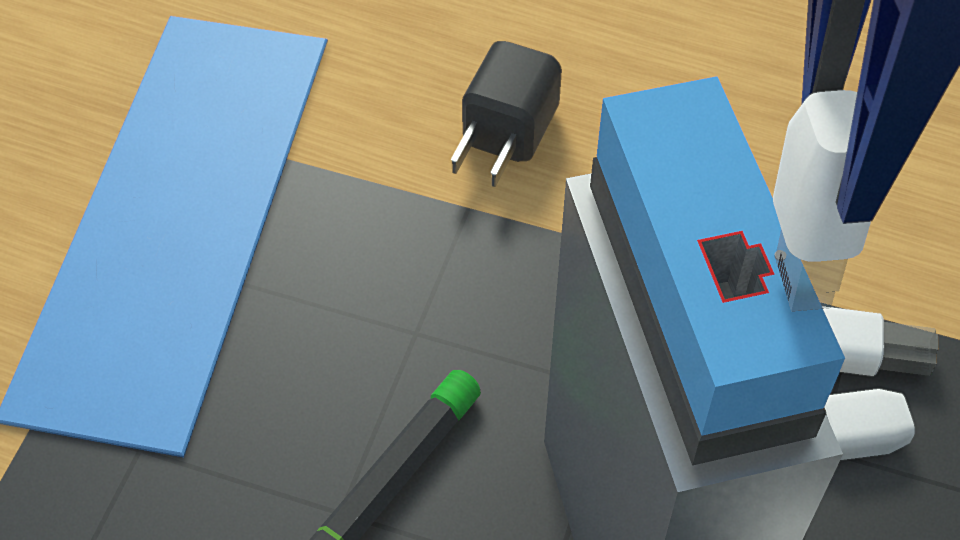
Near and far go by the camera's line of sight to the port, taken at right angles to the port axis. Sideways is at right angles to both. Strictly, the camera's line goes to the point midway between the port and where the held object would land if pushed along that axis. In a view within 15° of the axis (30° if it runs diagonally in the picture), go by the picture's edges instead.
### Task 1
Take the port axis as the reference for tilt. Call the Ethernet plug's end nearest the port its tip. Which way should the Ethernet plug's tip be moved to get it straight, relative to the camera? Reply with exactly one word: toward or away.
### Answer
away
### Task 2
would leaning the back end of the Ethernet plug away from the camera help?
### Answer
no
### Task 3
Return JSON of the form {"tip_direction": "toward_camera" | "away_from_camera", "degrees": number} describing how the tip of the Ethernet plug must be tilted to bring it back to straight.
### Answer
{"tip_direction": "away_from_camera", "degrees": 5}
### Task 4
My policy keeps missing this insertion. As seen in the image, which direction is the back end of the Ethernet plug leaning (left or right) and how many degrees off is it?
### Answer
Left, 3 degrees
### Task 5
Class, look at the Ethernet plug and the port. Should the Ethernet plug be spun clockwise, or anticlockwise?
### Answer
anticlockwise
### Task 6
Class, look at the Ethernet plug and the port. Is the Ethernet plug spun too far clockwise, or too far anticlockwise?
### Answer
clockwise
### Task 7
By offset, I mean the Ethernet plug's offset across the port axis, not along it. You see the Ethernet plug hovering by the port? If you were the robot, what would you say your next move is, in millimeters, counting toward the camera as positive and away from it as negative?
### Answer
-2.1 mm
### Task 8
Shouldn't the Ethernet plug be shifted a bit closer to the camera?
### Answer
No
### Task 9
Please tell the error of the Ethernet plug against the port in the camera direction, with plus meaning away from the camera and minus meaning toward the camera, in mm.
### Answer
-2.1 mm
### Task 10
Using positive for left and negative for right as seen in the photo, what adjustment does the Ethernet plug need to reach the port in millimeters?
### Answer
+11.8 mm
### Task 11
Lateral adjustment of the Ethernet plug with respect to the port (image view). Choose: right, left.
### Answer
Left
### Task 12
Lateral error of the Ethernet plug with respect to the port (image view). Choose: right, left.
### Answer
Right
